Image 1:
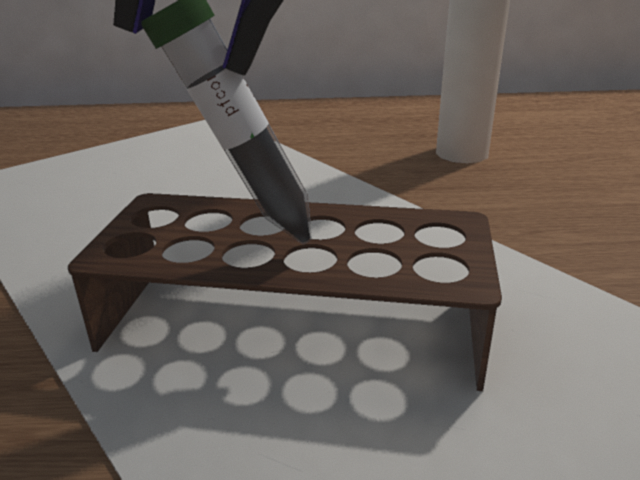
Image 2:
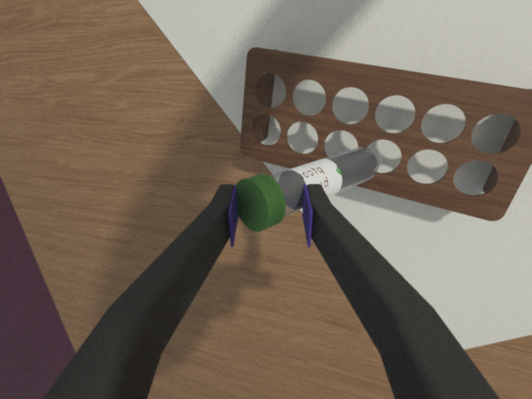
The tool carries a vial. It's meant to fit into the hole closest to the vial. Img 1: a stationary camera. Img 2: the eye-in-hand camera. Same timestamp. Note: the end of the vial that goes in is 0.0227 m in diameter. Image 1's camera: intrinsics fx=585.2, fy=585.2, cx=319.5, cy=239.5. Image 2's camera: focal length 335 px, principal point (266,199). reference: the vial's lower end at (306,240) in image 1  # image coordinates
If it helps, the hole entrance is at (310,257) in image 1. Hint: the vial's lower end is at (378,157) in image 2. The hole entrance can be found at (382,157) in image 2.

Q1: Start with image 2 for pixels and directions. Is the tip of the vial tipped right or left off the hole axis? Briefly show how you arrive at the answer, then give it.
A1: Tip at (378,157)
50 mm back along its center line: (334,174)
If it were straight, that would be at (370,184)
The difference has a component of 37.3 px left
At about 1.72 px/mm, that's 37.3 / 1.72 = 21.7 mm
Its rear end leans asin(21.7 / 50) = 26° that way, so its tip points right
Answer: right
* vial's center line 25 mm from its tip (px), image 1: (281,197)
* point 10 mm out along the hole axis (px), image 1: (309,239)
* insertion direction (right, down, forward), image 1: [0.02, 0.87, 0.50]
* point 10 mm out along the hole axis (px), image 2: (380,161)
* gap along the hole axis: 8.2 mm
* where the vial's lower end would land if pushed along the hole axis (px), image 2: (380,154)
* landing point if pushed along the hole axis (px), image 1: (307,255)
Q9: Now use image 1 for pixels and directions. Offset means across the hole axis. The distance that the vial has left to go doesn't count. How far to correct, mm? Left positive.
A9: -1.5 mm
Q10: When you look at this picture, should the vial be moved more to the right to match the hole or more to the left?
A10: right
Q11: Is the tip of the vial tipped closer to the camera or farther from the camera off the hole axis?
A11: closer
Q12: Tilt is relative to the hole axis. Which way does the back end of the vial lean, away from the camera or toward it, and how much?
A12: Away from the camera, 3 degrees.
